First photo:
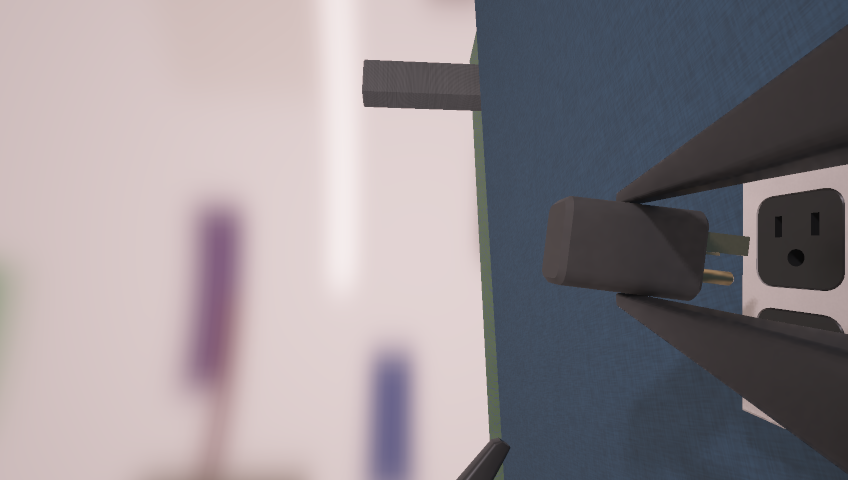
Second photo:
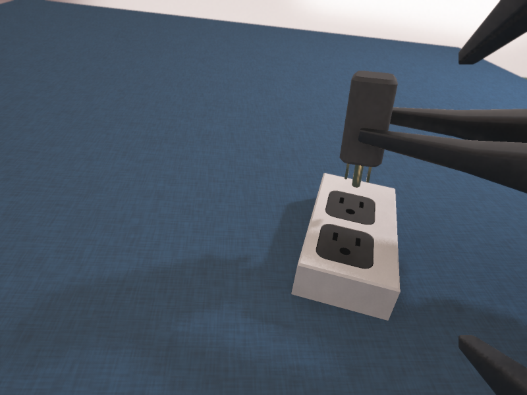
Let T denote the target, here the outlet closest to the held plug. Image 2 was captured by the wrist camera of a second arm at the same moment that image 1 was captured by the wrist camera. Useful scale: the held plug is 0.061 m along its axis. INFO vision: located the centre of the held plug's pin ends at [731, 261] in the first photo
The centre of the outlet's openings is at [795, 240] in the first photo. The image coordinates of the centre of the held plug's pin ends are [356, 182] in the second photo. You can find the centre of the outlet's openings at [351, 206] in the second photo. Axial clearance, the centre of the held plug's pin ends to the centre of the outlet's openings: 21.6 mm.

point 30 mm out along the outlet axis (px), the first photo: [711, 238]
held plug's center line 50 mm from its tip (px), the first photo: [584, 244]
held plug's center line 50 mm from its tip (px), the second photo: [371, 95]
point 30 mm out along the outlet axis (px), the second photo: [362, 164]
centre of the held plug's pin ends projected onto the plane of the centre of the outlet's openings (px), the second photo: [347, 212]
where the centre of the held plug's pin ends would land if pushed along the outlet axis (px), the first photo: [791, 262]

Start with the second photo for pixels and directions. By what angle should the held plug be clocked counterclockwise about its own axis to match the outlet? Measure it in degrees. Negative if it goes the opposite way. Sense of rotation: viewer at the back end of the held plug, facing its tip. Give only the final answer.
1

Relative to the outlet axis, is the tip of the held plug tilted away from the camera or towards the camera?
towards

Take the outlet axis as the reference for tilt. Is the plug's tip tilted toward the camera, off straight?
Yes.

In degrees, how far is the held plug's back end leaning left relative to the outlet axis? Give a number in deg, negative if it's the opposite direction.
5

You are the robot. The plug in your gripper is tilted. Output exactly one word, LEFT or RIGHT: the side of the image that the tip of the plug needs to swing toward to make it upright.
LEFT

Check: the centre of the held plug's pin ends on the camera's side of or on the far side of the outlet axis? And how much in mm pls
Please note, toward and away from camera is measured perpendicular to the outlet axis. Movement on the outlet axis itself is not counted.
camera's side, 7.7 mm

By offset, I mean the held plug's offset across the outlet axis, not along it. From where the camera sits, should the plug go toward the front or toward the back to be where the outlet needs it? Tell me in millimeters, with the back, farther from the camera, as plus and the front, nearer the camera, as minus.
+7.7 mm
